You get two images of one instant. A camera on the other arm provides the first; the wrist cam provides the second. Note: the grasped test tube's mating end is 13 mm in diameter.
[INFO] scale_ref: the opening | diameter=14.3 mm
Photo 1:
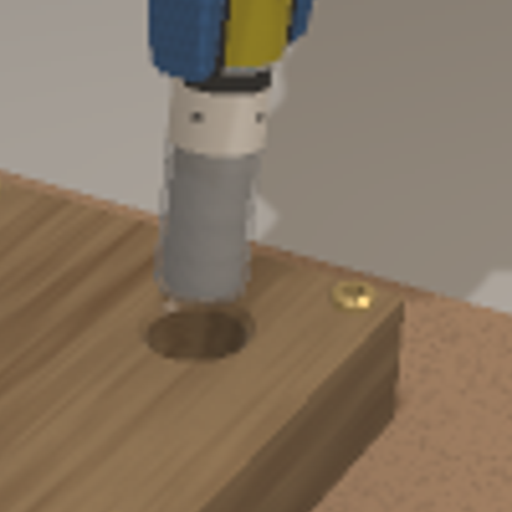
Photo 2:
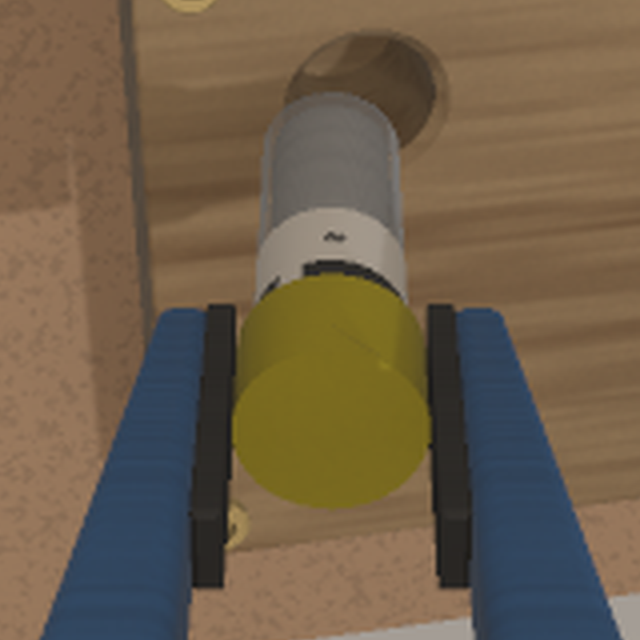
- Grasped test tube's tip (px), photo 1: [199, 288]
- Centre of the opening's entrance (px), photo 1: [196, 328]
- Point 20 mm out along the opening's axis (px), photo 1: [196, 200]
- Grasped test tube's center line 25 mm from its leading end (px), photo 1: [217, 114]
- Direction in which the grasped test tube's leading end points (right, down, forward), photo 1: [-0.05, 0.83, 0.55]
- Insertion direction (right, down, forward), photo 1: [0.05, 0.75, 0.66]
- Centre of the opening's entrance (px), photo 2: [367, 105]
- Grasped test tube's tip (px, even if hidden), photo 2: [330, 146]
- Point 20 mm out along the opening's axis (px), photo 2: [410, 214]
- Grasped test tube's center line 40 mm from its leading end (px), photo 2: [330, 399]
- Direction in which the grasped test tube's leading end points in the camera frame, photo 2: [0.00, -0.50, 0.87]
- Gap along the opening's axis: 4 mm
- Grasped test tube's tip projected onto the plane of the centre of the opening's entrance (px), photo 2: [324, 128]
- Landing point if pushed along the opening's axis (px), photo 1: [199, 310]
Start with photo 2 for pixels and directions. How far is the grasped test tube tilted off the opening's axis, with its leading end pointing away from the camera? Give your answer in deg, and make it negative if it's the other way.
3
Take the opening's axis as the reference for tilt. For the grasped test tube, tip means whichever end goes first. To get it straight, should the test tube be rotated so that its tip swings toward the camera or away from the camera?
Toward the camera
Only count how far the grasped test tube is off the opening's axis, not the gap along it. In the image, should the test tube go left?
No
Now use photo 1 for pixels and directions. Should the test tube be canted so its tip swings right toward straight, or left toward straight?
Right
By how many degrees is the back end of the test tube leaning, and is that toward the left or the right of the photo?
6°, toward the right.
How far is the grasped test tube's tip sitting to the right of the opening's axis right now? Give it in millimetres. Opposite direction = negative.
0
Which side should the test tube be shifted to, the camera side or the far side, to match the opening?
The camera side, 5 mm.
